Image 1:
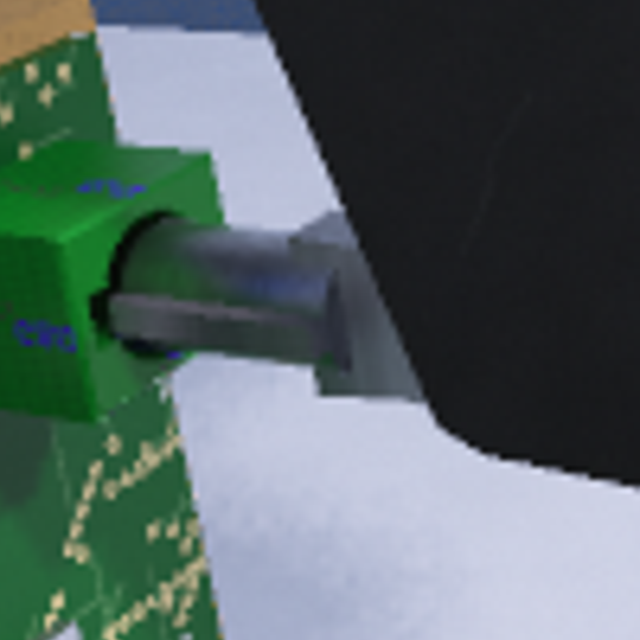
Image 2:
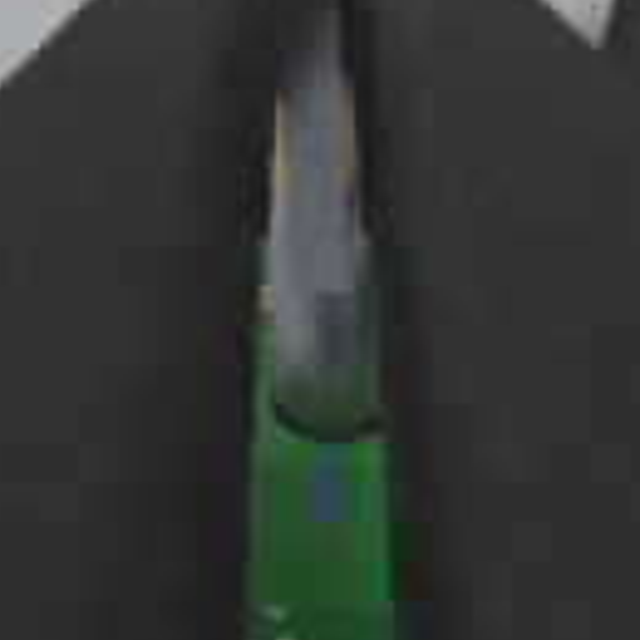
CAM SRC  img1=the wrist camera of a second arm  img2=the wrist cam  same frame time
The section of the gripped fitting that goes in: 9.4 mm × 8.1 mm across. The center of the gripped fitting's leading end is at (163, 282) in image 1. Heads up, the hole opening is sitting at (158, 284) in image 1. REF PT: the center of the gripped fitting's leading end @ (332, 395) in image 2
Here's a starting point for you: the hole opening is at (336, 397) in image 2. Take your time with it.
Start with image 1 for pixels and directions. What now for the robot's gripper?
It's lined up and straight, so guide it straight in.

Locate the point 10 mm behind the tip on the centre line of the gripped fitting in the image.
(287, 298)

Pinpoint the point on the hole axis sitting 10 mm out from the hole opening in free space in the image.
(283, 300)

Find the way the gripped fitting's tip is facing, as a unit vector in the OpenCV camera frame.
[-0.86, -0.05, 0.51]

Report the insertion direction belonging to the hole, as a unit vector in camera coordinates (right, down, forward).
[-0.86, -0.05, 0.51]

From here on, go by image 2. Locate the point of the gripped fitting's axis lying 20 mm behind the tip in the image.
(322, 158)

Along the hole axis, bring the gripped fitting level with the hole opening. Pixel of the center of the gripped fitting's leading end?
(332, 397)

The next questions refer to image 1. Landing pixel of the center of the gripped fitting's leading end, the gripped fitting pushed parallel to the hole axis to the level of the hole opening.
(161, 282)
